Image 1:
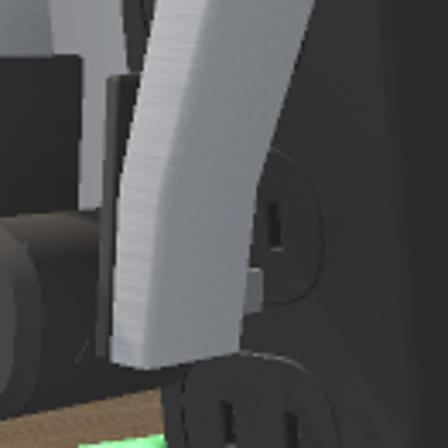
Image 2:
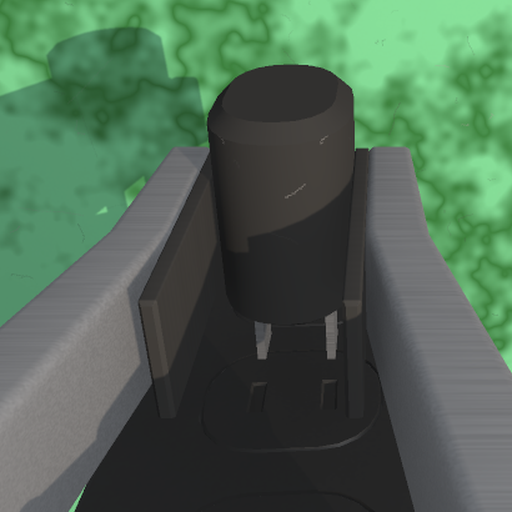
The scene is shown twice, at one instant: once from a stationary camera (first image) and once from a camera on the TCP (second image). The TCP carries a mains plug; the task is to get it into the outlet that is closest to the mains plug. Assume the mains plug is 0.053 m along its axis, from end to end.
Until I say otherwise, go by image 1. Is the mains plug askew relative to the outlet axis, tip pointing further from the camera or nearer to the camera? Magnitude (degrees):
3 degrees further
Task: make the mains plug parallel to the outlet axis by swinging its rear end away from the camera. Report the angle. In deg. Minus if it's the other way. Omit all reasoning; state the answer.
3
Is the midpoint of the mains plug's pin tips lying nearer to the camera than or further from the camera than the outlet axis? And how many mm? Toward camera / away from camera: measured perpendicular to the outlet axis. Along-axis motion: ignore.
3.5 mm further
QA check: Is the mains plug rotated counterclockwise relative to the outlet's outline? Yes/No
No
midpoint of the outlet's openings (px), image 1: x=240, y=222
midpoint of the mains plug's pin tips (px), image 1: x=228, y=283
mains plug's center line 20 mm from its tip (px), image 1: x=137, y=297
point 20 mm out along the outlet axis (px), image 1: x=151, y=254
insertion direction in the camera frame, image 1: [0.57, -0.23, 0.79]
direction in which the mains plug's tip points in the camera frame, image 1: [0.57, -0.08, 0.82]
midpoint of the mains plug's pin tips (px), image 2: x=298, y=347
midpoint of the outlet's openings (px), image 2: x=293, y=395
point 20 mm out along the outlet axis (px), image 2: x=288, y=295
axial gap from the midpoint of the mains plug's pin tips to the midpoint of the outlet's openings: 3.5 mm
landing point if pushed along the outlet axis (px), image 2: x=299, y=363
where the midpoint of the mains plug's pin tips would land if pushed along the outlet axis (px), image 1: x=243, y=277
